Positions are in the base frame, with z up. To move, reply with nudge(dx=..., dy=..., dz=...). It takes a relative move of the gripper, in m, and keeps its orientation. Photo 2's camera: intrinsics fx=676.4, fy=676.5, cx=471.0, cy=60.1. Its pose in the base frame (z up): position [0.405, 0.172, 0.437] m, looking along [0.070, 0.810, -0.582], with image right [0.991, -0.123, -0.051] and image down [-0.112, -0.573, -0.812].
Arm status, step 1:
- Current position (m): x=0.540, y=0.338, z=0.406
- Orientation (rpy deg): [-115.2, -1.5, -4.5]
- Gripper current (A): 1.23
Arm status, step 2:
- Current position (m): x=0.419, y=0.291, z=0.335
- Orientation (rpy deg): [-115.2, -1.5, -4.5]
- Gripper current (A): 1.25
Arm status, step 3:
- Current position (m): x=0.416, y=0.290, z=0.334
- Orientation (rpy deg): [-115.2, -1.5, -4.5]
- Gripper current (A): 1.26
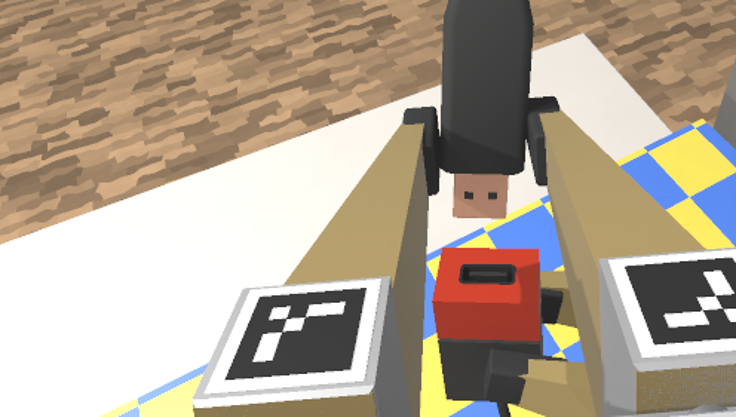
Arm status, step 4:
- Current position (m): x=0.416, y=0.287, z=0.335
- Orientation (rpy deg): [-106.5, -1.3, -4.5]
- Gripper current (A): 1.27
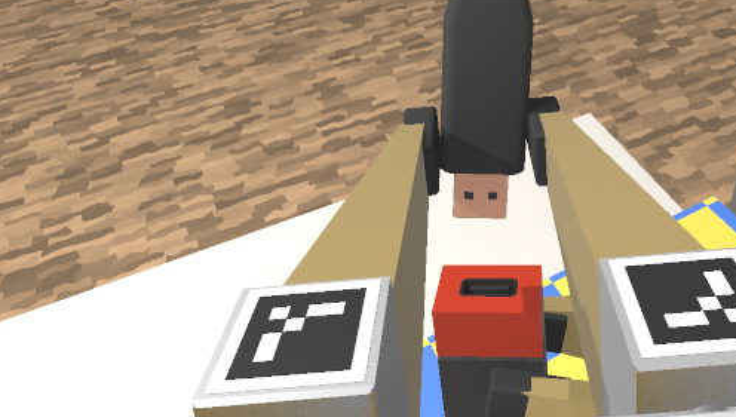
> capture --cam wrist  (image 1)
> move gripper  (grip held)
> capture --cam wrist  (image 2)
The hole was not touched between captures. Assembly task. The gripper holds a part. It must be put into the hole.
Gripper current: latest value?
1.27 A
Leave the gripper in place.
nudge(dx=0.000, dy=0.000, dz=0.000)
